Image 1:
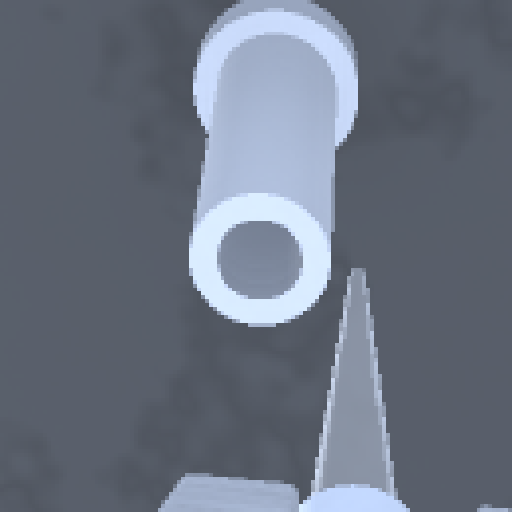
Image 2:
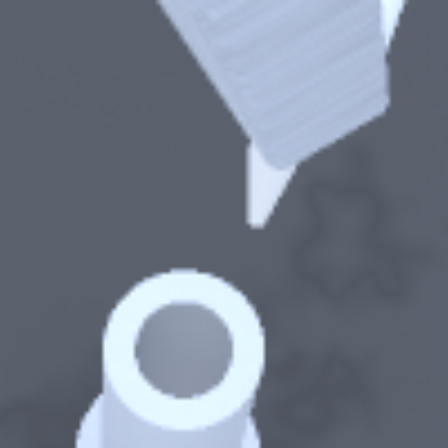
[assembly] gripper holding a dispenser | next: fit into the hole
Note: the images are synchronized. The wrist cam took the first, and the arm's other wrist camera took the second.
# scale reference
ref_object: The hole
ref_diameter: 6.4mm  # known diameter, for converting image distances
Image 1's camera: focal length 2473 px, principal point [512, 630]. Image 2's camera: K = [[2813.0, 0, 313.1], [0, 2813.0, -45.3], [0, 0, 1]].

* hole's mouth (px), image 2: [184, 349]
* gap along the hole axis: 8.8 mm
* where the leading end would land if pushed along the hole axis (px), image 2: [249, 253]
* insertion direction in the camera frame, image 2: [-0.08, 0.35, 0.93]
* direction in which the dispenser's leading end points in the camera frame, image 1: [-0.05, -0.53, 0.85]
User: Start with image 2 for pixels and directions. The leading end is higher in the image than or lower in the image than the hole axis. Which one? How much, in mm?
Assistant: 6.5 mm higher
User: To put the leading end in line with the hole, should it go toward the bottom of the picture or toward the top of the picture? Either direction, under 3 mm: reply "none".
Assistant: down
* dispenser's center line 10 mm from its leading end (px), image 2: [268, 177]
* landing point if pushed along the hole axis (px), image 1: [357, 228]
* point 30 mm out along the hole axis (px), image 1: [242, 438]
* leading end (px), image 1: [357, 274]
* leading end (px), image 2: [257, 218]
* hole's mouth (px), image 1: [259, 260]
